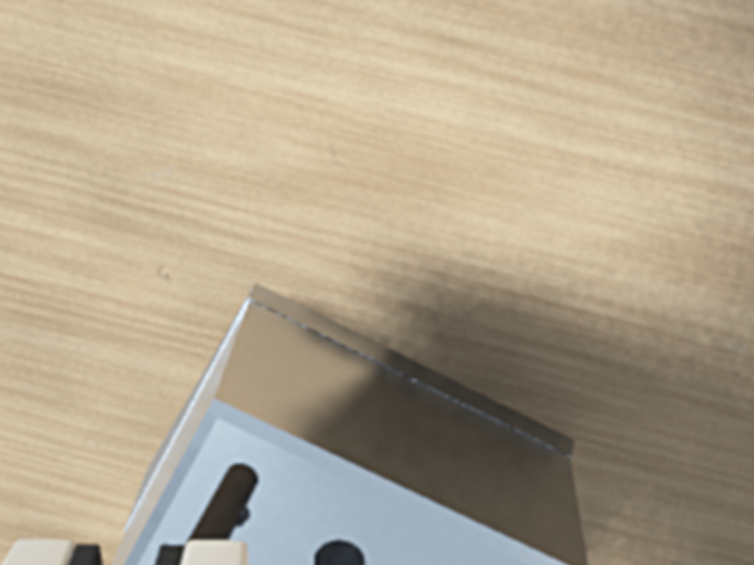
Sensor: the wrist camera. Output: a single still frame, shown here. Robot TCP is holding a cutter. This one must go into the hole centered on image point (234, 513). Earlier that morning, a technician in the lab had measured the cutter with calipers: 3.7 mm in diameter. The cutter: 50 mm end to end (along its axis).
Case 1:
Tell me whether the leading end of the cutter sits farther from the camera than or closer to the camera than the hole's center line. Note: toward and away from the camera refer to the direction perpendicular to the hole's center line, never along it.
Closer
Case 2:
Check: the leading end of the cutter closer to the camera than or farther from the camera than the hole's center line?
Closer
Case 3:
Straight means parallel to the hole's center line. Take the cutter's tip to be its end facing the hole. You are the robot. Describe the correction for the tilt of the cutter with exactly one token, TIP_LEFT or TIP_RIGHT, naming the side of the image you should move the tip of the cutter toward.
TIP_LEFT
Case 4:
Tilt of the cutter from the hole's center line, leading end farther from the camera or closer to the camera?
Closer
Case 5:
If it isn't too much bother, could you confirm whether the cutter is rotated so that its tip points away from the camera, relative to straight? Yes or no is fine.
No
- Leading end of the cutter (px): (243,475)
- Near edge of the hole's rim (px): (237,501)
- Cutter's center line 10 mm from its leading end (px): (214,529)
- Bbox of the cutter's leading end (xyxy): [226, 461, 259, 490]
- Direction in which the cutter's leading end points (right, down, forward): [0.15, -0.40, 0.90]
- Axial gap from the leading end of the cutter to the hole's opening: 25.9 mm
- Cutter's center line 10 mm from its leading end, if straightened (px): (228,527)
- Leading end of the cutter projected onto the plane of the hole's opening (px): (273,368)
